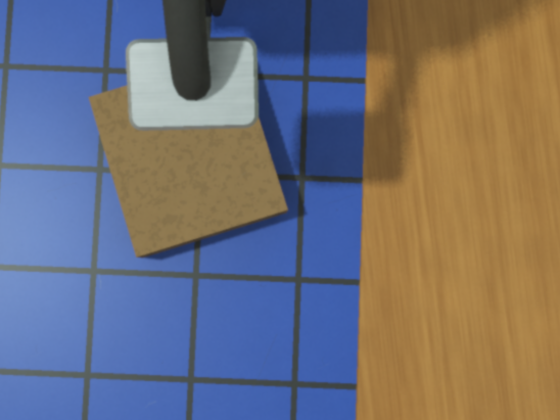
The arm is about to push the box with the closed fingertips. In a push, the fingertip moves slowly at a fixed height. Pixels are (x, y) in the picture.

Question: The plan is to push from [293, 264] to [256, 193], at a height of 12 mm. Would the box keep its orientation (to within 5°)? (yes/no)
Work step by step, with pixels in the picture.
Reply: In the picture, it goes mostly up.
The center of mass is at [189, 156].
The push's line passes right of the center of mass.
Pushing up, right of the center of mass, turns it counterclockwise.
Answer: no
